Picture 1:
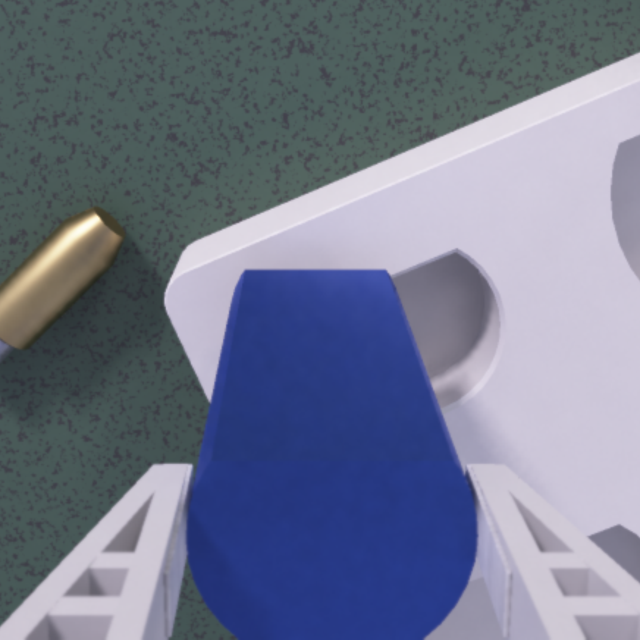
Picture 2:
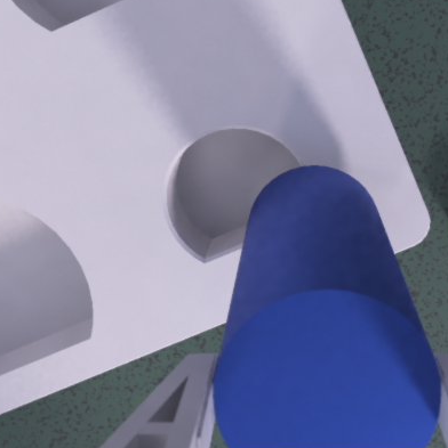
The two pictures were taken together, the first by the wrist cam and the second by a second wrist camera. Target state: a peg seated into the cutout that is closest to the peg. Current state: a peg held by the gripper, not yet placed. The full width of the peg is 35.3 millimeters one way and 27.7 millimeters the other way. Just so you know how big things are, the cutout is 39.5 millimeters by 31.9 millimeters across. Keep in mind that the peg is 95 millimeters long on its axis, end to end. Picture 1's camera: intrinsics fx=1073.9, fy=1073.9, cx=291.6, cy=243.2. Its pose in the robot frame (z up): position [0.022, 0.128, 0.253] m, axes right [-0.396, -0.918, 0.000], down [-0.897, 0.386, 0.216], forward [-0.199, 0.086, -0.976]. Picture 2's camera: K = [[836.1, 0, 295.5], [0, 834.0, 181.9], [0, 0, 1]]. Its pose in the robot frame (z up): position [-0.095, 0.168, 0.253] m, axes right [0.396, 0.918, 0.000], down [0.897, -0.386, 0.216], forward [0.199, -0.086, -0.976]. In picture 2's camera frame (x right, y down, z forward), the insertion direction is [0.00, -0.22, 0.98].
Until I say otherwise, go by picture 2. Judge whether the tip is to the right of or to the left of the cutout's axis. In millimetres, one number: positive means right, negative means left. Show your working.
Tip at [314, 230], cutout at [237, 199]
Gap along the axis ≈ 9.5 mm
Pushed straight in, it lands at [313, 221]
Its miss has a component of 75.5 px right
Scale that way ≈ 3.63 px/mm
Offset = 75.5 / 3.63 = 20.8 mm
=> 20.8
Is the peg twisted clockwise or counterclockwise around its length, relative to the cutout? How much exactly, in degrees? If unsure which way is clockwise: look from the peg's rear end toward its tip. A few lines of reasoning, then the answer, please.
Across its tip, its midline runs from [247, 230] to [380, 230]
Matched to the cutout, that would run from [253, 255] to [375, 205]
So it's rolled about 23° clockwise
=> 23° clockwise
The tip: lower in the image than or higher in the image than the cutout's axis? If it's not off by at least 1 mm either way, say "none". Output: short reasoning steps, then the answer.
Tip at [314, 230], cutout at [237, 199]
Gap along the axis ≈ 9.5 mm
Pushed straight in, it lands at [313, 221]
Its miss has a component of 21.1 px toward the bottom of the picture
Scale that way ≈ 3.51 px/mm
Offset = 21.1 / 3.51 = 6.0 mm
=> lower
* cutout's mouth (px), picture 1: [410, 330]
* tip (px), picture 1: [315, 316]
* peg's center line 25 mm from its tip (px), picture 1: [318, 354]
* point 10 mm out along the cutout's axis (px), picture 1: [415, 345]
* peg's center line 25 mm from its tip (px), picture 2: [316, 259]
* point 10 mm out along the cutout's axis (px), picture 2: [235, 208]
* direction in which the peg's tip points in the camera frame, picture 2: [0.00, -0.22, 0.98]
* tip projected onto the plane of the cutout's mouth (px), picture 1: [314, 304]
